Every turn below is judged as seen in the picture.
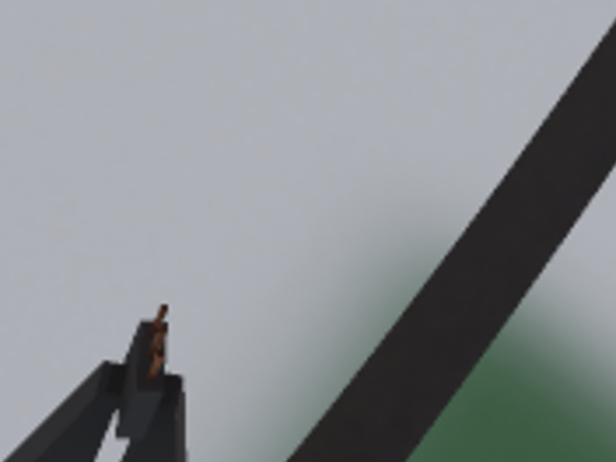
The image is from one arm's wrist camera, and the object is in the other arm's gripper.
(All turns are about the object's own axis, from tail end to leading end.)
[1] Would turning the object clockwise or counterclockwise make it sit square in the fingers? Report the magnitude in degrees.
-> clockwise, 9.4°
